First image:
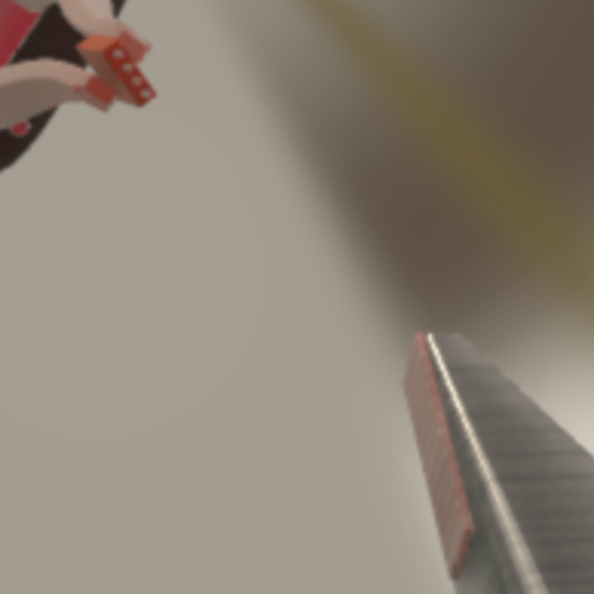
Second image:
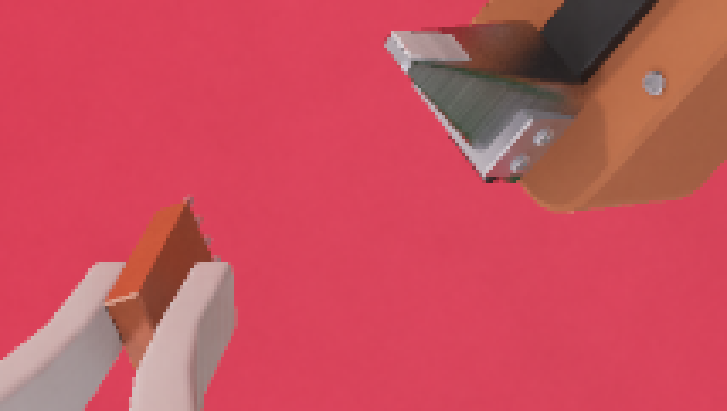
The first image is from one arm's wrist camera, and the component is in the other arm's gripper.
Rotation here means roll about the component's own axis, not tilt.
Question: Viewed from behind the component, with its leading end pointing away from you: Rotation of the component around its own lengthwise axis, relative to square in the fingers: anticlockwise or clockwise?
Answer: Anticlockwise
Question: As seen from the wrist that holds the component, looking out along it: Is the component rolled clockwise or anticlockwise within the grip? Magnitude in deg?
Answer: 18.6° anticlockwise
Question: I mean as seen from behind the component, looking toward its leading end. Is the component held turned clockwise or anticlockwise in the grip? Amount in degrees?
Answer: 18.6° anticlockwise
